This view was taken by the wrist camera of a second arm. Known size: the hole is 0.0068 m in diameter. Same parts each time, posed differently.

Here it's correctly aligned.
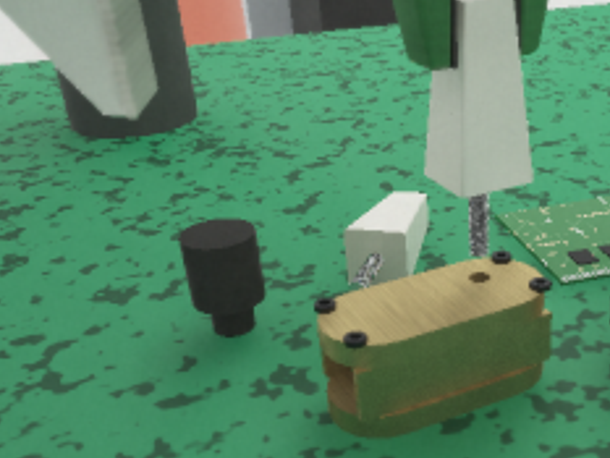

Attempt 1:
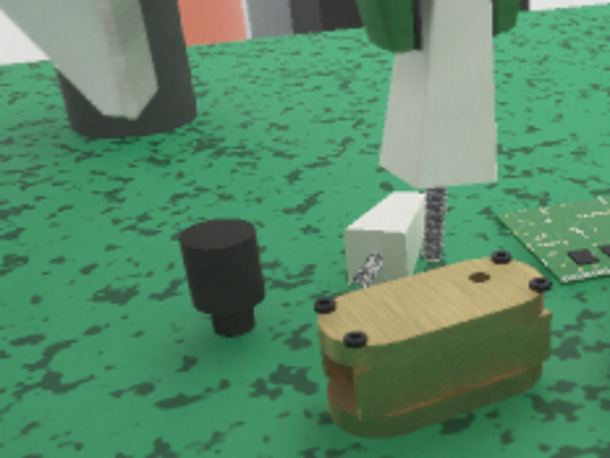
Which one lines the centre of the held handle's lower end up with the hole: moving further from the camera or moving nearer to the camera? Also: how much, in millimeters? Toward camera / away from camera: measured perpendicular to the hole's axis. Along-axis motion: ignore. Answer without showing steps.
21.8 mm further
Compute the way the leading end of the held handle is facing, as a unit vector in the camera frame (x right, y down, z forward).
[-0.06, 0.88, 0.47]

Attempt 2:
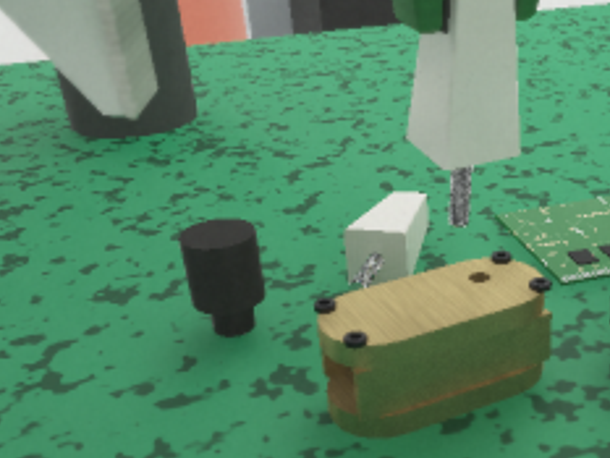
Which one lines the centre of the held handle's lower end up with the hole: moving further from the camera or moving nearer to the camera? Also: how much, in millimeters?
4.6 mm further
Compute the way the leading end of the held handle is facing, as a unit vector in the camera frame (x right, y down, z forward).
[-0.04, 0.79, 0.61]

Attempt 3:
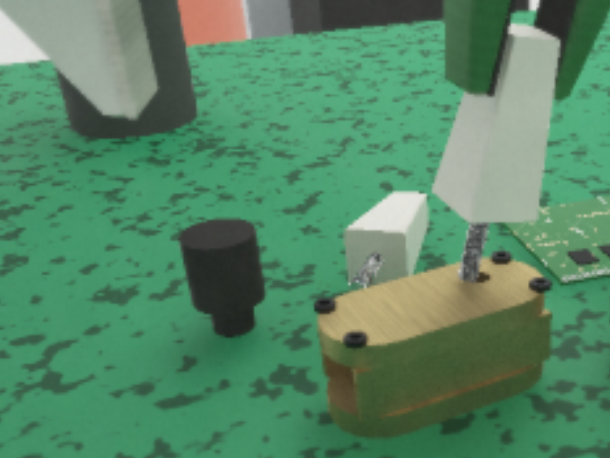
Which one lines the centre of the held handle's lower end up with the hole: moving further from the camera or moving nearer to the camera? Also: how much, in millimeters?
2.0 mm further
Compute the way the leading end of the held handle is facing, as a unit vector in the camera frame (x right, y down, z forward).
[-0.19, 0.85, 0.50]

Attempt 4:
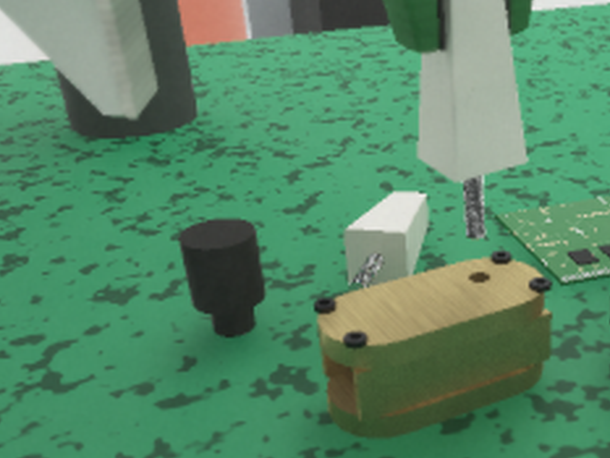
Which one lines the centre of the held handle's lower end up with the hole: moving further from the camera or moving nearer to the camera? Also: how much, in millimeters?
1.4 mm nearer
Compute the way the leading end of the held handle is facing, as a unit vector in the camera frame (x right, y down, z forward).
[0.06, 0.83, 0.56]

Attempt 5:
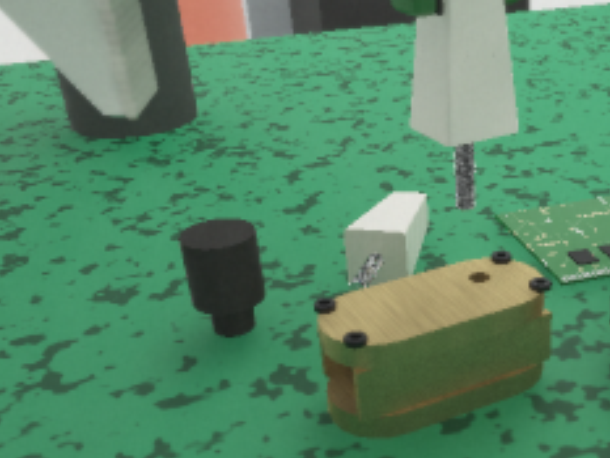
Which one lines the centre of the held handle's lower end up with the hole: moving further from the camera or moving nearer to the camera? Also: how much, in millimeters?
7.7 mm nearer
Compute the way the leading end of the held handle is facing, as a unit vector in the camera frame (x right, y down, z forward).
[0.03, 0.85, 0.53]

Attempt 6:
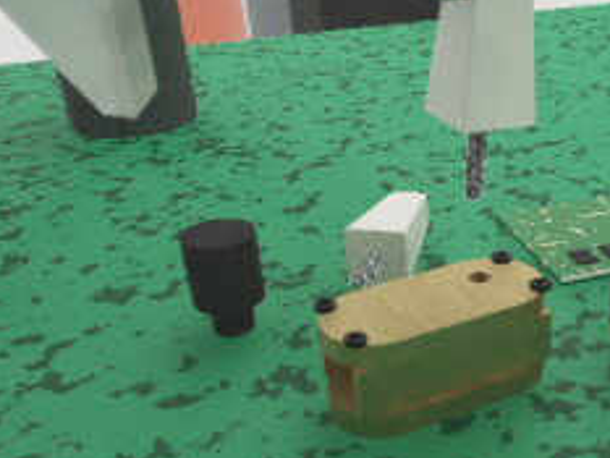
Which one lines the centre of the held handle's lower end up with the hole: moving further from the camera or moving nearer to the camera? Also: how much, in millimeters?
3.0 mm nearer
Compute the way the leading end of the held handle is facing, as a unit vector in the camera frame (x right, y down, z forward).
[-0.06, 0.85, 0.53]
